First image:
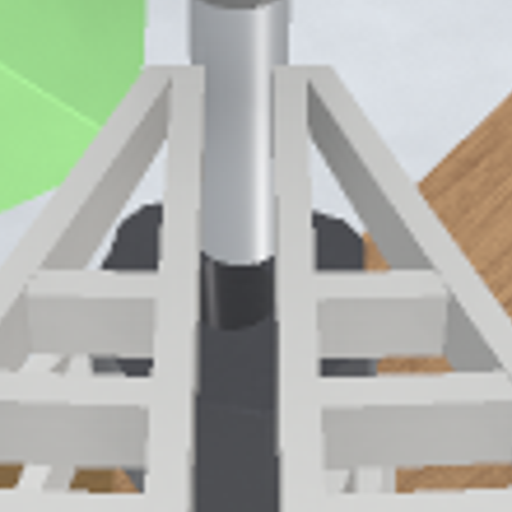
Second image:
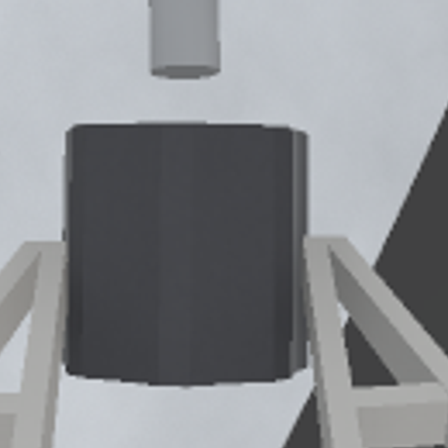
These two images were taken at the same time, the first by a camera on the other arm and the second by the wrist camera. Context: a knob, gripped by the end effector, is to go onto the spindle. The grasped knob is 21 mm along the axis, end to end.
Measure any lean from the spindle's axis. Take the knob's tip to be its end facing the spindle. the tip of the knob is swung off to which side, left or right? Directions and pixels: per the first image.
left
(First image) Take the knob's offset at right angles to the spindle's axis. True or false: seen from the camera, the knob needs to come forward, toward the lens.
False
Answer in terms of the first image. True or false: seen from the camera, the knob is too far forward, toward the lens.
True
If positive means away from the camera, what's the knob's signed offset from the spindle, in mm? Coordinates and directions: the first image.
-1.1 mm
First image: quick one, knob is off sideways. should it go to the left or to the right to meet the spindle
to the right
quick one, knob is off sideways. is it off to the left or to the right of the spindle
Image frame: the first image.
to the left
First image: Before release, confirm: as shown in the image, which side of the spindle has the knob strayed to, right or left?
Left
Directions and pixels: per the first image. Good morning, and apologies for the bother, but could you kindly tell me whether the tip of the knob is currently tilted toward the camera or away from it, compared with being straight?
Toward
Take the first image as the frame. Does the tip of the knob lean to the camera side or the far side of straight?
It leans to the camera side, by 5°.
